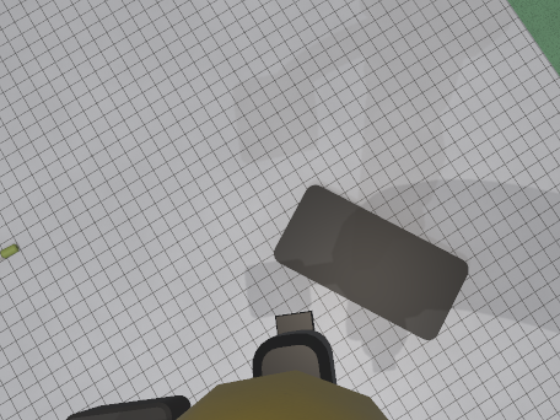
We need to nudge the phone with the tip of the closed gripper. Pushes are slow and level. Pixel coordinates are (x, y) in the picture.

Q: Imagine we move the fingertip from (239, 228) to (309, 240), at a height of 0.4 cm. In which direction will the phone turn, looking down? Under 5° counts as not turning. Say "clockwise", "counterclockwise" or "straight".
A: straight
